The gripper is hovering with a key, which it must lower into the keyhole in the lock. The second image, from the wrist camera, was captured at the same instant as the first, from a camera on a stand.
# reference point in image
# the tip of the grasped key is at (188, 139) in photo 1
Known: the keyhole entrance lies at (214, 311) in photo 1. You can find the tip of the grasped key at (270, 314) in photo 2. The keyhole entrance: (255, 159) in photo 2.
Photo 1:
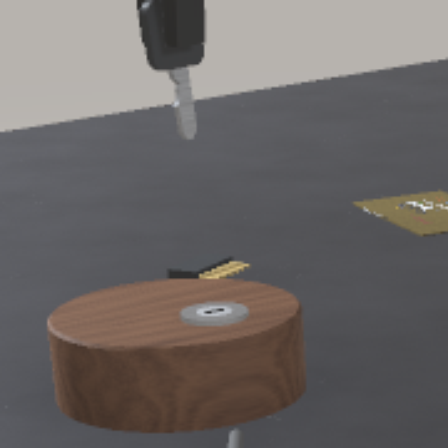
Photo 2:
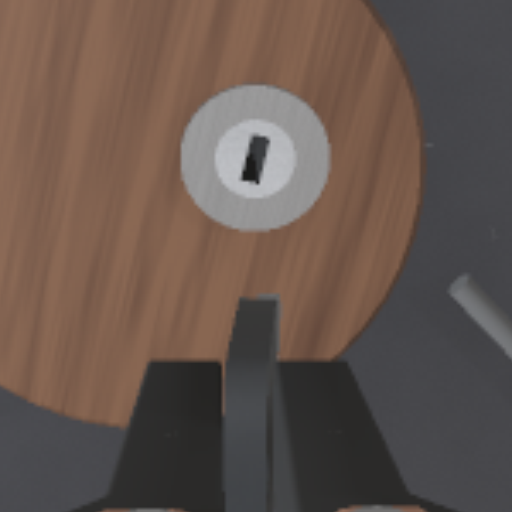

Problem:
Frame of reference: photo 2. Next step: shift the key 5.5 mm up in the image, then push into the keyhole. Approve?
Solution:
No. Tilt the key's back end 5° right, pivoting on its tip. Twist it 13° clockwise, as seen from its back end. Then make that move, and push it straight in.
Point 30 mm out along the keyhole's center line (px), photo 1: (207, 230)
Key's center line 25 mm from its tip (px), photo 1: (177, 66)
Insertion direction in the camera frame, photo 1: [0.02, 0.90, 0.42]
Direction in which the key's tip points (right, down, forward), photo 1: [0.09, 0.92, 0.37]
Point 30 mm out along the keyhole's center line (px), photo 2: (262, 202)
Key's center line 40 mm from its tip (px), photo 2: (249, 462)
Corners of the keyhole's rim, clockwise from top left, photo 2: (251, 134), (270, 138), (258, 184), (240, 179)
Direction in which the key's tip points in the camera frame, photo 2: [0.06, -0.40, 0.91]
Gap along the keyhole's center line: 63.5 mm
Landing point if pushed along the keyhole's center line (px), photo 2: (253, 191)
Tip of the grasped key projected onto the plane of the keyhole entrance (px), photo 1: (202, 314)

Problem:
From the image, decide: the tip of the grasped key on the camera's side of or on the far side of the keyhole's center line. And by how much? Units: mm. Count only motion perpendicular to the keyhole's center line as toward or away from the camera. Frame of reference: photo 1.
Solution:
Camera's side, 3.4 mm
